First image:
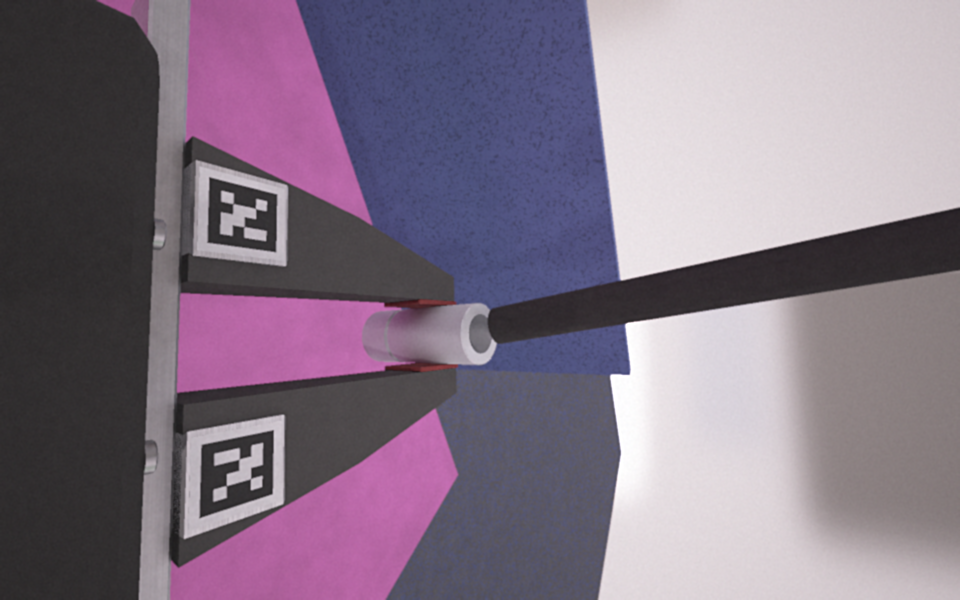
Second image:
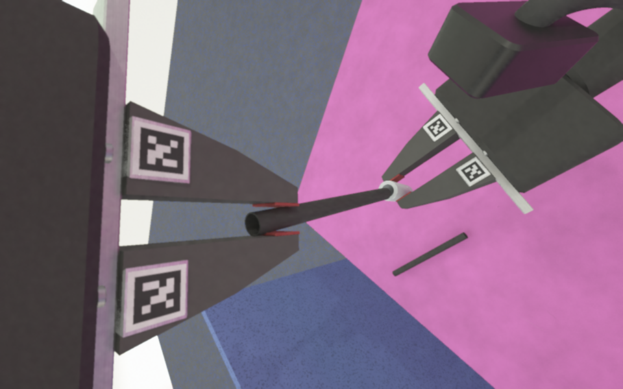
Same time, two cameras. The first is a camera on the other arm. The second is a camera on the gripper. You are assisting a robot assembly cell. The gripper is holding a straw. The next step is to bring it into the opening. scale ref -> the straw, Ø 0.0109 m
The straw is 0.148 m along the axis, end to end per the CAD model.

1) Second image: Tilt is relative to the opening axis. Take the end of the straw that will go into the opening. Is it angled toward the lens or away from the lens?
Away from the lens

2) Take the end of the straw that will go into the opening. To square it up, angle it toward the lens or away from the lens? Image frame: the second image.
Toward the lens

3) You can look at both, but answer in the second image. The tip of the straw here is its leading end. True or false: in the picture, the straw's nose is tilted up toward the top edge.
True

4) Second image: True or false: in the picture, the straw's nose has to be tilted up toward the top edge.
False
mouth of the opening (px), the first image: (480, 333)
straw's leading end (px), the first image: (497, 325)
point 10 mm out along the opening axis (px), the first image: (509, 333)
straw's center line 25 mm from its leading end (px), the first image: (579, 310)
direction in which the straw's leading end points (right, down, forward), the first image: [-0.84, 0.20, 0.51]
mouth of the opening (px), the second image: (387, 190)
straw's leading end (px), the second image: (384, 193)
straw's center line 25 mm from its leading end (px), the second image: (372, 196)
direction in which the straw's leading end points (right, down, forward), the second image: [0.62, -0.09, 0.78]
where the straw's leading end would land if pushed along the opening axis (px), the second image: (386, 193)
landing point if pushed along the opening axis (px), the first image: (484, 326)
